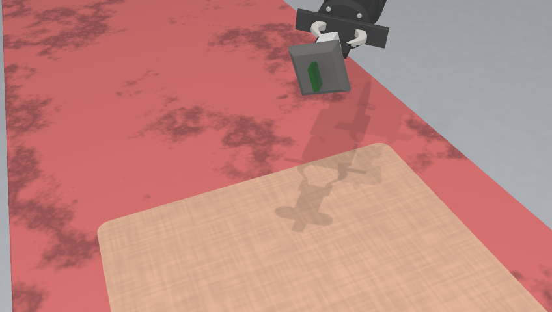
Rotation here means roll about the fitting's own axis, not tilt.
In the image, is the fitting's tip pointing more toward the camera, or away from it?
toward
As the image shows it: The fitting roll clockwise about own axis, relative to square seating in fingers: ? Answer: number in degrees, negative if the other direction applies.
-21
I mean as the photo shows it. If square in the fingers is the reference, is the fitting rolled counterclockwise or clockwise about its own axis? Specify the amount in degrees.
counterclockwise, 21°
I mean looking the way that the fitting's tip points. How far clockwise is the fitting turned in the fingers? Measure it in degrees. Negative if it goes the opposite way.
+21
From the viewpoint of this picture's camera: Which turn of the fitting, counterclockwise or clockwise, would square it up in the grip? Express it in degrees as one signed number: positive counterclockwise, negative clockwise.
-21
